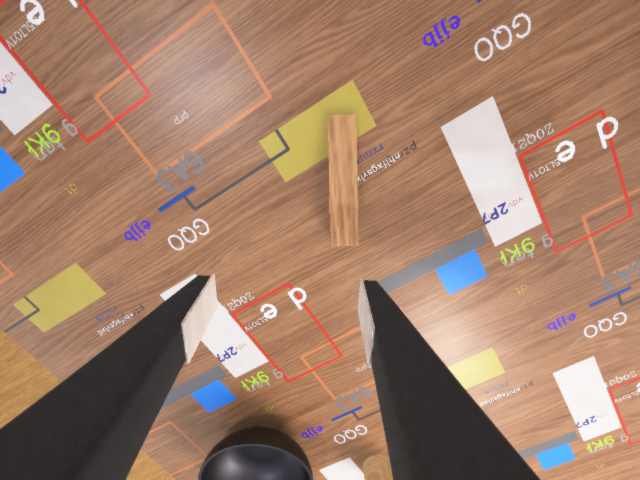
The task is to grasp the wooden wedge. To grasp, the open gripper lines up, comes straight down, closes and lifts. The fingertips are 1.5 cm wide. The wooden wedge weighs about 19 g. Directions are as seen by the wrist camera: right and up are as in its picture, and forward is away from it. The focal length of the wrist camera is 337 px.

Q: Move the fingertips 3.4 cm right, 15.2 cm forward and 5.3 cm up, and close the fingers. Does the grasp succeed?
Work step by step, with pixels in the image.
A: Open fingertips: [312, 199] and [378, 201]
Their height above the table: 0.8 cm
Way in: clear.
The fingers overlap it by 1.2 cm from their tips.
Width at the pads: 2.2 cm
Once gripped, the pads press on it head-on.
Weight: about 19 g
Center of mass: [343, 196], 0.3 cm horizontally from the middle of where it's gripped
The pads can hold that.
Answer: Yes.

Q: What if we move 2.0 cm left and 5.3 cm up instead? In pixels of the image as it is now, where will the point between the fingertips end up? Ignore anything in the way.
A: [235, 154]

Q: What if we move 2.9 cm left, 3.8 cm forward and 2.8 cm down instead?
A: [236, 337]

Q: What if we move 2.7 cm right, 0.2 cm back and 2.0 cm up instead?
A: [357, 239]

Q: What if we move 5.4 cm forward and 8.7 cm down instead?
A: [297, 436]

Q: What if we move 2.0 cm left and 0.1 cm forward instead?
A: [235, 291]

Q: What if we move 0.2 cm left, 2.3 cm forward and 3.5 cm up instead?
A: [287, 207]

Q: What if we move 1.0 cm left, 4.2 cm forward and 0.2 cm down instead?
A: [276, 282]

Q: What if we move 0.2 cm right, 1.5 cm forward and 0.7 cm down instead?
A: [295, 302]
